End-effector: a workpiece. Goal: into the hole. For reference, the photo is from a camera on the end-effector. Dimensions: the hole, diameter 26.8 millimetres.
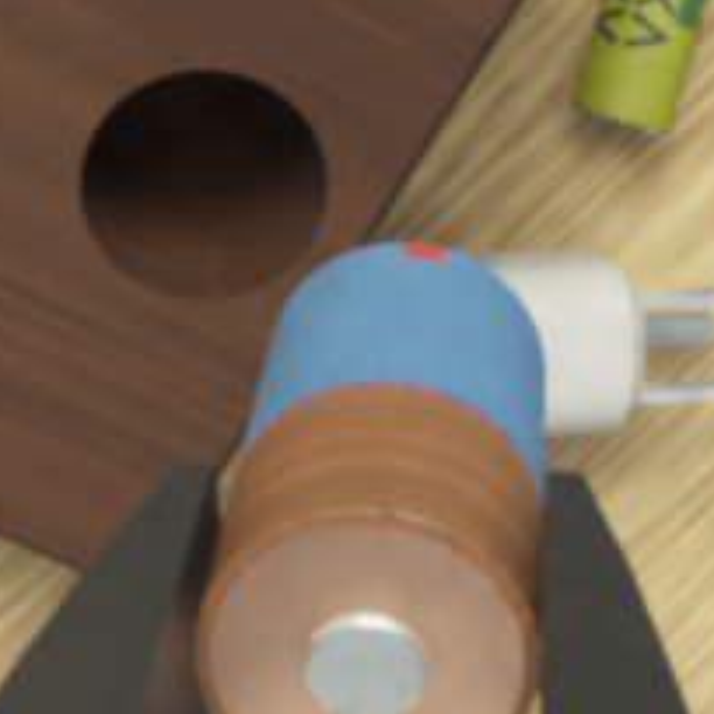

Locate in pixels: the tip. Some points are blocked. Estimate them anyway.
(408, 367)
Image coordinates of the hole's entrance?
(205, 187)
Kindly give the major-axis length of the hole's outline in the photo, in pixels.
248
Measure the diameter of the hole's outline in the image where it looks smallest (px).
229
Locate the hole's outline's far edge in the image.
(233, 297)
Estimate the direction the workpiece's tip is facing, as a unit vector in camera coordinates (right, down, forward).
[-0.01, -0.45, 0.89]
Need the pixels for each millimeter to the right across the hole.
9.3
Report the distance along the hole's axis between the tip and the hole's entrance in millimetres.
42 mm
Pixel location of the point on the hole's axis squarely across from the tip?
(230, 349)
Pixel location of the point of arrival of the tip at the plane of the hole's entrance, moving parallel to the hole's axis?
(357, 206)
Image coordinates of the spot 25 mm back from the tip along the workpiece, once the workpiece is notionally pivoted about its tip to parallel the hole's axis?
(447, 492)
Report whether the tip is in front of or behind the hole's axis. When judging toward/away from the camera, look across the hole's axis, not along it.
Behind
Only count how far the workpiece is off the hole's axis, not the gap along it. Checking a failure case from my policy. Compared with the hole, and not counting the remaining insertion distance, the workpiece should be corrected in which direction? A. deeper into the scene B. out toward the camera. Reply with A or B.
B
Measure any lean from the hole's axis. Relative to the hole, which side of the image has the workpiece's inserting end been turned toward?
Right
